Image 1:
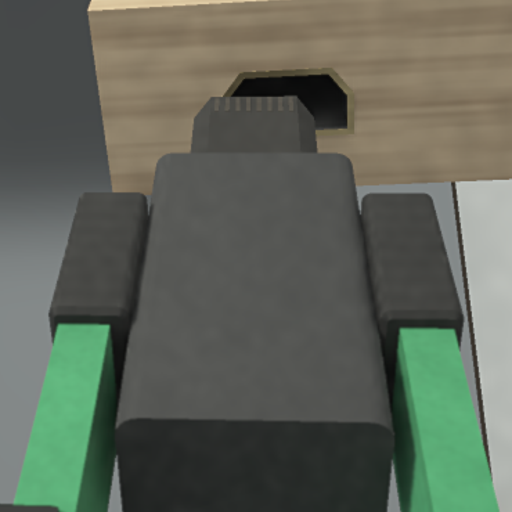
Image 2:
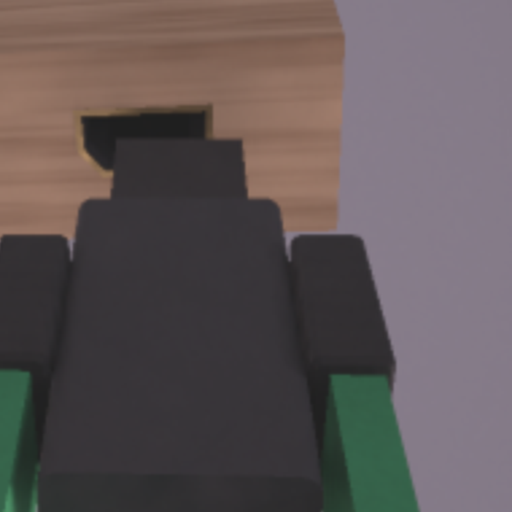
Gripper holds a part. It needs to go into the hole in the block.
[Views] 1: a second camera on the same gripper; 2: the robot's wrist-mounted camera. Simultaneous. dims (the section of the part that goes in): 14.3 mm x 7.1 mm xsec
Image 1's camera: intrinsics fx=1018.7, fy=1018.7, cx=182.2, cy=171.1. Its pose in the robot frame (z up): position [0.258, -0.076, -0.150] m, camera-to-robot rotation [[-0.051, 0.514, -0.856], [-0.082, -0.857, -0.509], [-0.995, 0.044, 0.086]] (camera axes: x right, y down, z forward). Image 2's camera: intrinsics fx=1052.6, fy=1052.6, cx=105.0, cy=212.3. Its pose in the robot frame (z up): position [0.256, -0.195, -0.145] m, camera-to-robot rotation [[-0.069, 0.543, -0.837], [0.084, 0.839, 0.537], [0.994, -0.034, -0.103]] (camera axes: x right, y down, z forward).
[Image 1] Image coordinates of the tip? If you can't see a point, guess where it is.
(253, 122)
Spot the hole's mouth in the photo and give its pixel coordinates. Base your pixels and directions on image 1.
(287, 104)
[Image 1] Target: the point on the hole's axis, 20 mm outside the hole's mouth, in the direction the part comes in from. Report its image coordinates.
(293, 189)
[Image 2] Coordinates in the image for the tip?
(179, 165)
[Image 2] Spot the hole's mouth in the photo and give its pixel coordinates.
(144, 142)
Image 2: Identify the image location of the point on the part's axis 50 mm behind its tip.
(178, 489)
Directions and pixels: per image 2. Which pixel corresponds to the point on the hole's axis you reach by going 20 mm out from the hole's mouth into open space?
(137, 235)
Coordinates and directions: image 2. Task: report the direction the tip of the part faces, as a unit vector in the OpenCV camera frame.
[0.06, -0.53, 0.85]
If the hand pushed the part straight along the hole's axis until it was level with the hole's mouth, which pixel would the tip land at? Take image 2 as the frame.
(179, 143)
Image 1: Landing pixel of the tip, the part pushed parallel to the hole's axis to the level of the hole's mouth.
(253, 102)
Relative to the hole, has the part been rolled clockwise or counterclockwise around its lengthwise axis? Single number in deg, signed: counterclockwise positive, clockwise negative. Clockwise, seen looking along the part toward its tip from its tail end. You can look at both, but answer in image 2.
-3
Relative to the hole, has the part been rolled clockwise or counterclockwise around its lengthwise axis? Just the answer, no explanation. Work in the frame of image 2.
clockwise
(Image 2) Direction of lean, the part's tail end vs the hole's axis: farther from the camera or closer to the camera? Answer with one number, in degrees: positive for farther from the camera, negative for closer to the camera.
-1
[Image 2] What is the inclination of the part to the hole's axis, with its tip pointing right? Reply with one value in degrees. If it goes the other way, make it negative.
0
